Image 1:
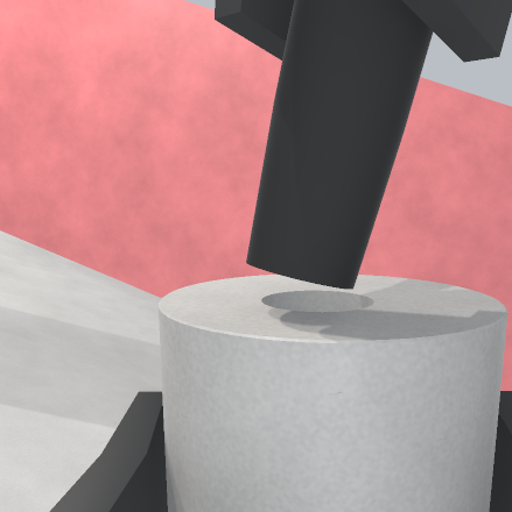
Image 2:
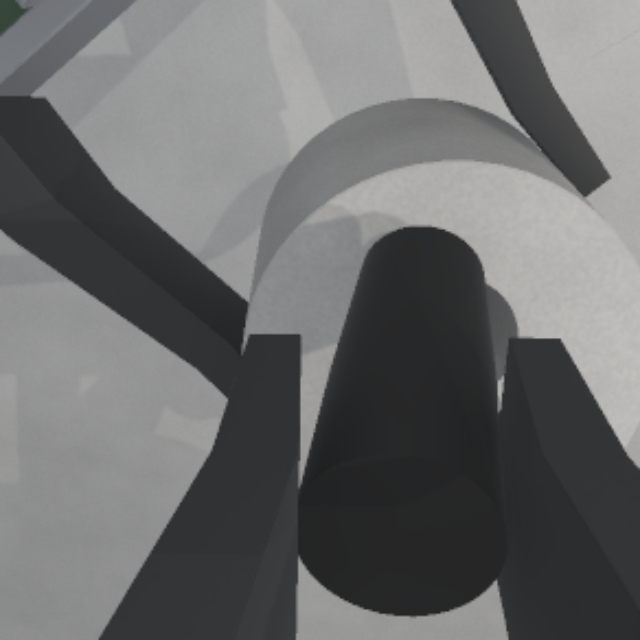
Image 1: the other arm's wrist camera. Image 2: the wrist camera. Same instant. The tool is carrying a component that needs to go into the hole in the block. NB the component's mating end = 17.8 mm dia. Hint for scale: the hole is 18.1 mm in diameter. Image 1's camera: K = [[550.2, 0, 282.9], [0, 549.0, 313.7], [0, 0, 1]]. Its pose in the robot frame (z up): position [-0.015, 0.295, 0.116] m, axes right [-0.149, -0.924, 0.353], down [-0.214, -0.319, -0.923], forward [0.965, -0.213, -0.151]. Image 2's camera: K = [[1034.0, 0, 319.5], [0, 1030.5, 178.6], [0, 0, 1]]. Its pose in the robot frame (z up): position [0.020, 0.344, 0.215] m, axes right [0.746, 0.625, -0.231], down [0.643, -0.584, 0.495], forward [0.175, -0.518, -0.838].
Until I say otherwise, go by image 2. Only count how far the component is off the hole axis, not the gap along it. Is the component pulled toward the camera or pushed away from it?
pulled
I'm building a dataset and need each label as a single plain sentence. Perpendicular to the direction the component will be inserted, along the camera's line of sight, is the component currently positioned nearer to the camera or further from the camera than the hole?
It is positioned nearer to the camera.
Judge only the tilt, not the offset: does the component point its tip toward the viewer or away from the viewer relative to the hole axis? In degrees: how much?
toward, 8 deg
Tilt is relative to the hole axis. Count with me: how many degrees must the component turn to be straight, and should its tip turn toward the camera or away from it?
8 degrees, away from the camera.
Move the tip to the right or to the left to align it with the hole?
right
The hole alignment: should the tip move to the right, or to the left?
right
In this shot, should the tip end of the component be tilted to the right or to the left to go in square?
It should be tilted to the left.
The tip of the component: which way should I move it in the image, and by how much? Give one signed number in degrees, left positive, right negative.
11°
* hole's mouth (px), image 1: [317, 300]
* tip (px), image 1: [299, 275]
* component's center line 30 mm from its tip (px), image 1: [354, 54]
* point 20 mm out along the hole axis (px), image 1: [319, 172]
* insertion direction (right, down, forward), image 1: [0.00, 0.98, 0.22]
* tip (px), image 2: [422, 279]
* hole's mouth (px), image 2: [449, 339]
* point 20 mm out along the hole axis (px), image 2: [472, 410]
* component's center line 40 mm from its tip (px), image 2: [400, 511]
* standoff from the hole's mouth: 5.7 mm
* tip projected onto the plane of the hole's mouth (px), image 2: [417, 264]
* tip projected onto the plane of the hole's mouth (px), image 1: [299, 314]
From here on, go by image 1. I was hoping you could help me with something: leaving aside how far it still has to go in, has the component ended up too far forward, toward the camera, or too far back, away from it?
forward
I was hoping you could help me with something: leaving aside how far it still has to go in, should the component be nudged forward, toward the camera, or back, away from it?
back
